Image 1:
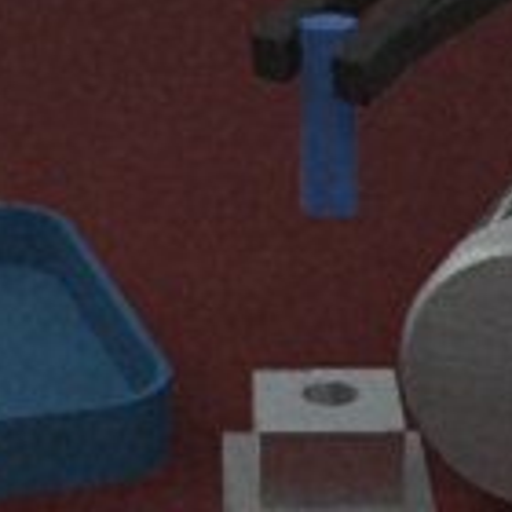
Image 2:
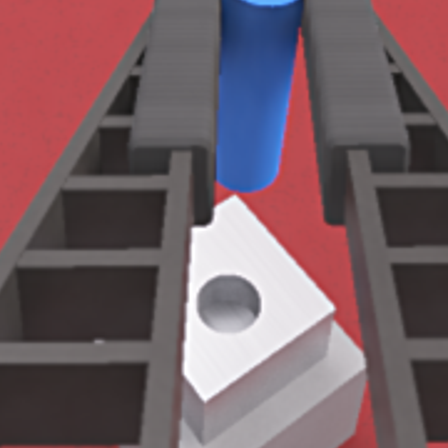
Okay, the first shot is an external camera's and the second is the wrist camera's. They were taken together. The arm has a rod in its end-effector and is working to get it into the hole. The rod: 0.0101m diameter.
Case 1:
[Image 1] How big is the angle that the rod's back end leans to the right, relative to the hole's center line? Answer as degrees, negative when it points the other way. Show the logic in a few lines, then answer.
Leading end at [329, 207]
30 mm back along its center line: [328, 50]
If it were straight, that would be at [331, 52]
The difference has a component of 3.3 px to the left
At about 5.45 px/mm, that's 3.3 / 5.45 = 0.6 mm
Its back end leans asin(0.6 / 30) = 1° that way, so its leading end points to the right
So: -1
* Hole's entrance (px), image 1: [330, 393]
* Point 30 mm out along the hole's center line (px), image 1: [332, 242]
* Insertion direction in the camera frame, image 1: [-0.01, 0.98, 0.20]
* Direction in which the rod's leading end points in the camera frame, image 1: [0.01, 0.99, 0.17]
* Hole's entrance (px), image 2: [228, 303]
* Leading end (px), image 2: [243, 163]
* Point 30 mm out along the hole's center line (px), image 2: [235, 188]
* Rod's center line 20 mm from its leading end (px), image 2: [255, 65]
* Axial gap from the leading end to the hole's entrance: 36.5 mm
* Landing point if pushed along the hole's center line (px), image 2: [234, 305]
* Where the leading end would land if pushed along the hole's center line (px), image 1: [327, 391]
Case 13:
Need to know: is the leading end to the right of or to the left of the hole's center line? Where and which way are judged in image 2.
Right
